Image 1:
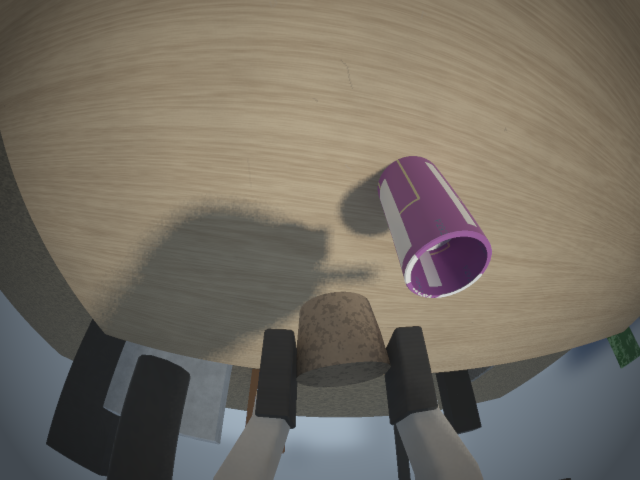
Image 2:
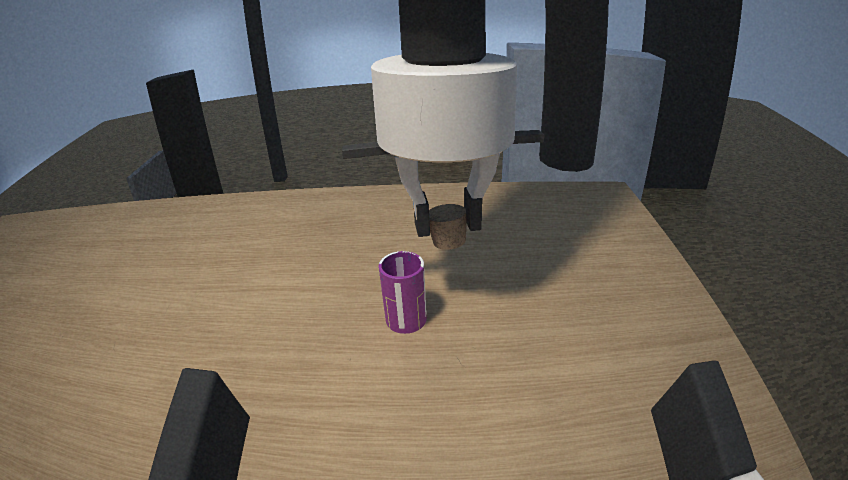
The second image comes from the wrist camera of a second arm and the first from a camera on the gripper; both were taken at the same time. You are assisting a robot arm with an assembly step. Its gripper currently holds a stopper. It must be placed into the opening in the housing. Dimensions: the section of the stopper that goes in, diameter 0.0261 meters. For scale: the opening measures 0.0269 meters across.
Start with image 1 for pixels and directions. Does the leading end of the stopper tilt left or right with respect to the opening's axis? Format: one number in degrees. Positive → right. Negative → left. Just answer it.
-3
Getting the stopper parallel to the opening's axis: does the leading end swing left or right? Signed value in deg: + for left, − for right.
-3
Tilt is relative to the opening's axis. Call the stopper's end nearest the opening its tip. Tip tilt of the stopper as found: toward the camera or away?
As found, the tip is tilted 7° toward the camera.
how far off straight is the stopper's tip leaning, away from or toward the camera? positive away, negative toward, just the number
-7°
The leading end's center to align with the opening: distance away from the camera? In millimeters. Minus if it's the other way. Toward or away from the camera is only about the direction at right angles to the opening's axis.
-3
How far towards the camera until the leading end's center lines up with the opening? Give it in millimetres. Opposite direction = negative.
+3
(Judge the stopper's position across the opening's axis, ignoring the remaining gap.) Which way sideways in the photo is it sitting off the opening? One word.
left
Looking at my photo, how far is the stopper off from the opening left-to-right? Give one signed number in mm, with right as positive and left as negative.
-39 mm
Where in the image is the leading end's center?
[335, 310]
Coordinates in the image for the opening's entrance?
[450, 269]
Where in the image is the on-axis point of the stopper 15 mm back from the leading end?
[340, 353]
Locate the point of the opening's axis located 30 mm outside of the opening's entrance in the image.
[482, 353]
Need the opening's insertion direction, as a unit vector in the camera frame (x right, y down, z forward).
[0.00, -0.65, 0.76]
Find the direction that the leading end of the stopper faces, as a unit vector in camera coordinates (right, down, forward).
[-0.09, -0.73, 0.68]
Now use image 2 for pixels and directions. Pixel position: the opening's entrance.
[401, 264]
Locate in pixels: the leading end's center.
[449, 241]
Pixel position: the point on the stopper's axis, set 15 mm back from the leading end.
[447, 222]
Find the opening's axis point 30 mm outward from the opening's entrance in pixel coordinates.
[398, 226]
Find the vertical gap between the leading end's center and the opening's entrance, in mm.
3
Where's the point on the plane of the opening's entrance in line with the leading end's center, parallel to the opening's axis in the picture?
[449, 244]
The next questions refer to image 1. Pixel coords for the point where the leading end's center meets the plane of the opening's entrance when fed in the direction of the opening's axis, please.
[334, 303]
